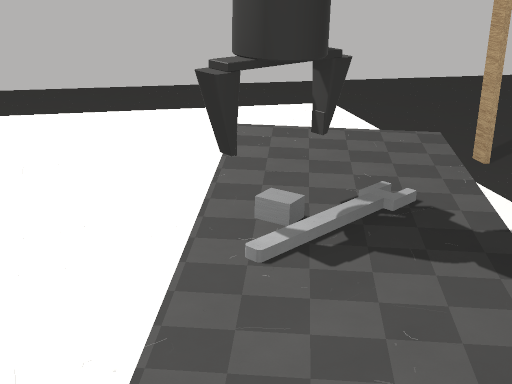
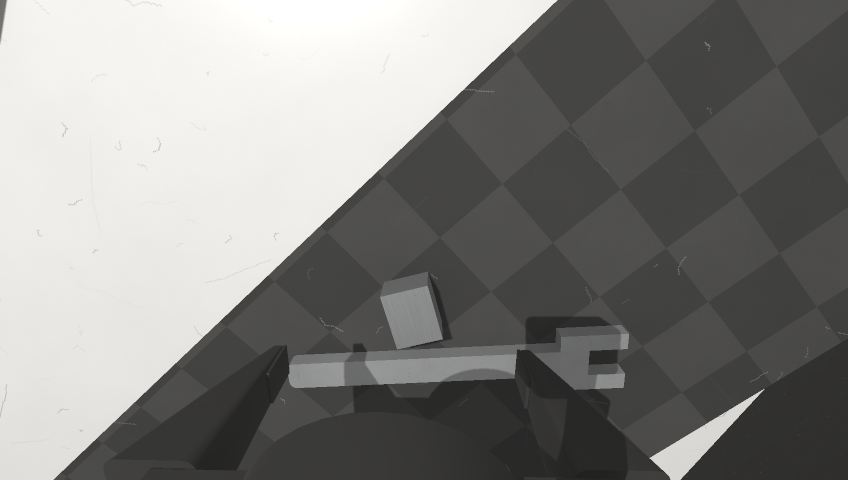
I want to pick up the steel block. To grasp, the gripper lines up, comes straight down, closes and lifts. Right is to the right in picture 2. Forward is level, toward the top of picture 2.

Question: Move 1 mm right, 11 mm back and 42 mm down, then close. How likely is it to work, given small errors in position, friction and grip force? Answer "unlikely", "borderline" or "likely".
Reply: borderline
